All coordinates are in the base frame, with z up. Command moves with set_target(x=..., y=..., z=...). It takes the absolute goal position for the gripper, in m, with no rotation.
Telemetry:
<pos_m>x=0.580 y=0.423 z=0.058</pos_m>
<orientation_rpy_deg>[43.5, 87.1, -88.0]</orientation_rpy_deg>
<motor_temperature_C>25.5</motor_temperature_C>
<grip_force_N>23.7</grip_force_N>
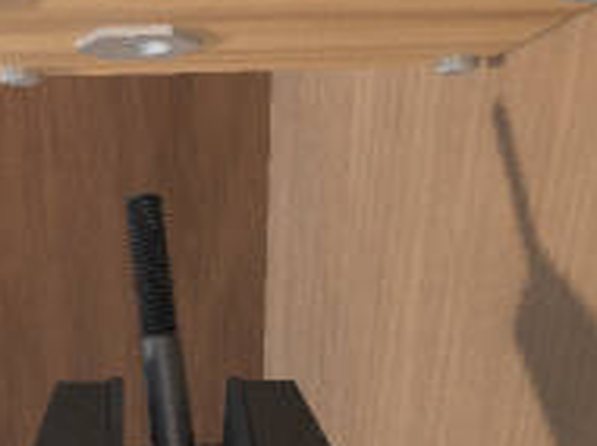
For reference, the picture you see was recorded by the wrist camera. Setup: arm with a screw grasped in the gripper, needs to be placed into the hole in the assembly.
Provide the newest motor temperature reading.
25.5 C
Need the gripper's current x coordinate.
0.580 m
